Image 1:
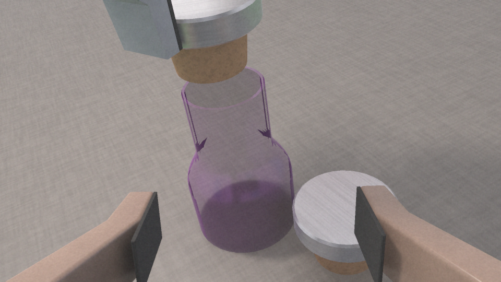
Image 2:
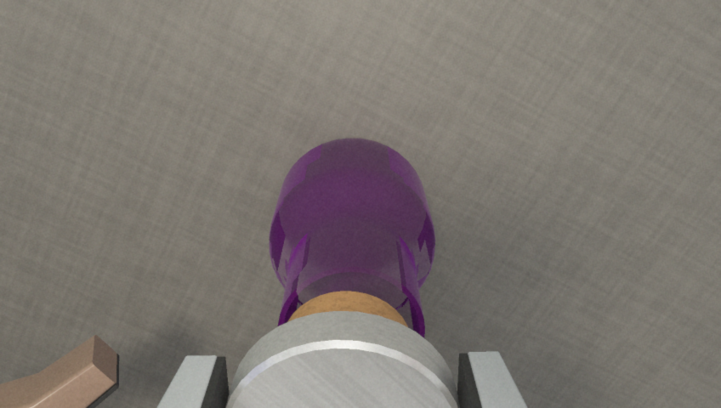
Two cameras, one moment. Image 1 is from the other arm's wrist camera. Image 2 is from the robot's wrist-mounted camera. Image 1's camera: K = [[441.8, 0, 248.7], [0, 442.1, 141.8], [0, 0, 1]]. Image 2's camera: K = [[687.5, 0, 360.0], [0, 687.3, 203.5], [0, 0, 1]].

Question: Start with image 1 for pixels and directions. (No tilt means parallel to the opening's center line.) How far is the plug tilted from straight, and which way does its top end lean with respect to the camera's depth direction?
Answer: 3 degrees, top end toward the camera
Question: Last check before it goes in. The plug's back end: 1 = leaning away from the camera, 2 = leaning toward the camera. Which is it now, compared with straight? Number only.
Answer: 2
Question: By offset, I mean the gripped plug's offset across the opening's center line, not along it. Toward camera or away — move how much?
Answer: 1.3 mm toward the camera.
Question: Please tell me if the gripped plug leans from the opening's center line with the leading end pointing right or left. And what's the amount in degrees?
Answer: Left, 1°
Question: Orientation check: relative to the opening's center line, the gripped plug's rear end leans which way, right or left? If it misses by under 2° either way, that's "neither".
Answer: neither
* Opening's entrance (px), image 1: [222, 85]
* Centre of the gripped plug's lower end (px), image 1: [211, 63]
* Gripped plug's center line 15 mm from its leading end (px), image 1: [205, 30]
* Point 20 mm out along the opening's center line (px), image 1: [214, 42]
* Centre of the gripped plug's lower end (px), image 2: [346, 346]
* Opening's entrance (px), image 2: [351, 332]
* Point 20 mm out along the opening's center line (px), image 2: [351, 383]
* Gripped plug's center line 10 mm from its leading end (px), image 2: [345, 375]
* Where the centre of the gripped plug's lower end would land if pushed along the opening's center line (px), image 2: [347, 322]
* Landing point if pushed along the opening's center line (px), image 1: [216, 85]
